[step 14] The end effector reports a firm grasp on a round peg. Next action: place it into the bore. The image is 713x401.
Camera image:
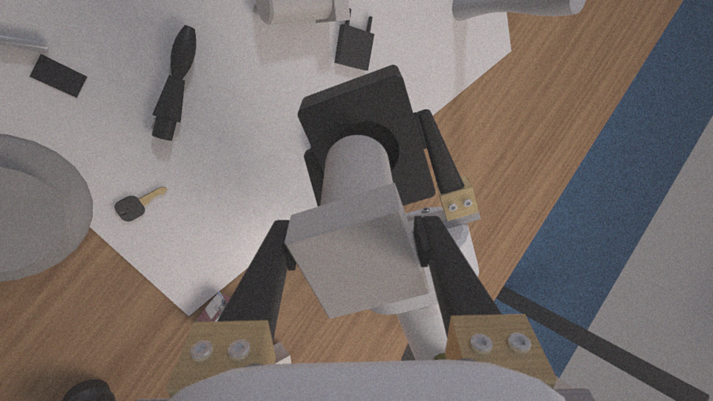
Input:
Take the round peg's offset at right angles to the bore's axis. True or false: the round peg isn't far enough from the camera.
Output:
False
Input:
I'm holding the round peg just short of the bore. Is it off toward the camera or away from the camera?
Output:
It's off away from the camera.
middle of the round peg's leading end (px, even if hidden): (357, 162)
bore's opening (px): (366, 153)
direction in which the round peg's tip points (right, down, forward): [-0.01, -0.54, 0.84]
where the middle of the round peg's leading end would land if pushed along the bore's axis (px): (356, 155)
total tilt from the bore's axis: 0°
